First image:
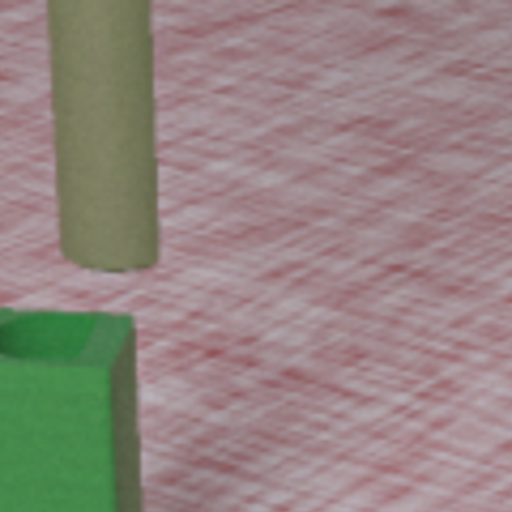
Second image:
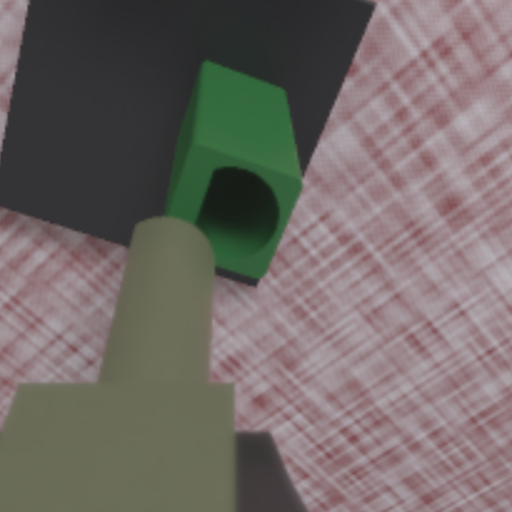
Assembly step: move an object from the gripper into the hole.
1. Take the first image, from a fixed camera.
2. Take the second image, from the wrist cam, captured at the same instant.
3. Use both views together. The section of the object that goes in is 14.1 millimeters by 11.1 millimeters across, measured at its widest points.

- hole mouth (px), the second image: (229, 215)
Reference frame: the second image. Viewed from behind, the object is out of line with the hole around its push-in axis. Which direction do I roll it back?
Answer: Clockwise
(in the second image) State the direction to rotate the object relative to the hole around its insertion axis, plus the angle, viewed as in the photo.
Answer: clockwise, 19.7°
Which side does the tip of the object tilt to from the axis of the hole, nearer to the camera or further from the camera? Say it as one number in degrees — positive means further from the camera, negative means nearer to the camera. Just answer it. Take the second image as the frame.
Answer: 0.0
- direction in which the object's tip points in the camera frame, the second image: [0.00, -0.59, 0.81]
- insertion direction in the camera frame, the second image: [0.00, -0.59, 0.81]
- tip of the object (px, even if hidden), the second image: (166, 260)
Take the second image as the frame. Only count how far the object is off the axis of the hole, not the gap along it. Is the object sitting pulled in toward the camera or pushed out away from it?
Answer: Pushed out away from the camera, 4.3 mm.
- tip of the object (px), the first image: (119, 253)
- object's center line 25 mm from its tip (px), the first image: (110, 41)
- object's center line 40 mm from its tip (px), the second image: (139, 435)
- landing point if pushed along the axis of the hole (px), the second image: (170, 235)
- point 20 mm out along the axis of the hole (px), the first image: (41, 172)
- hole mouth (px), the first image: (50, 337)
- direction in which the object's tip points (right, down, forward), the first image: [0.00, 0.83, 0.55]
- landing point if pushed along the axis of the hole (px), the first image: (121, 321)
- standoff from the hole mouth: 8.4 mm
